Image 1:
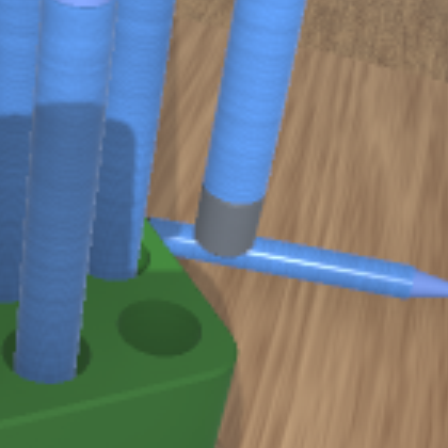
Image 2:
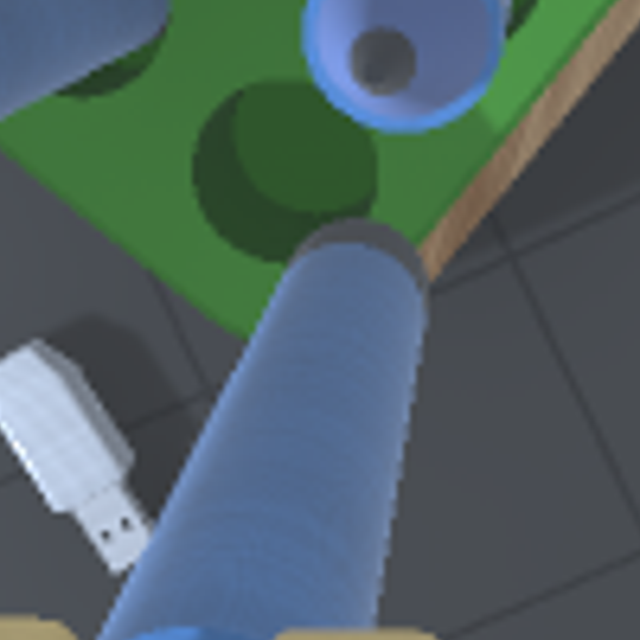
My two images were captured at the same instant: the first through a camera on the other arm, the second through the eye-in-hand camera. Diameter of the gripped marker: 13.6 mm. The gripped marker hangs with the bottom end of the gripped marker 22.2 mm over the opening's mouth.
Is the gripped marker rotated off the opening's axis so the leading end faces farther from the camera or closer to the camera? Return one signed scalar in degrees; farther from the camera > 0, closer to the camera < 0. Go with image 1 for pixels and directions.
-1

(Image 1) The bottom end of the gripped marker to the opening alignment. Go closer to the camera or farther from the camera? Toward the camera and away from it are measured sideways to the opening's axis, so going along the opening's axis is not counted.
closer

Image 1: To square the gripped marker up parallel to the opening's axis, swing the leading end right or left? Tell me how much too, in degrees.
0°
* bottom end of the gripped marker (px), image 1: (222, 241)
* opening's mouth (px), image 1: (159, 327)
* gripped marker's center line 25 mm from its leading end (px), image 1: (242, 144)
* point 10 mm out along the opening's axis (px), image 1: (165, 293)
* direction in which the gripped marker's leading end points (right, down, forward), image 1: [-0.07, 0.81, 0.59]
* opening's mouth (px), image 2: (285, 171)
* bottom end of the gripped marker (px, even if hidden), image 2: (358, 286)
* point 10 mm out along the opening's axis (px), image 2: (274, 185)
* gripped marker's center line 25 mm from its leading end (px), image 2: (339, 341)
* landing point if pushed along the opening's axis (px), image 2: (374, 247)
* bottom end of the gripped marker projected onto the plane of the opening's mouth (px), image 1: (207, 317)
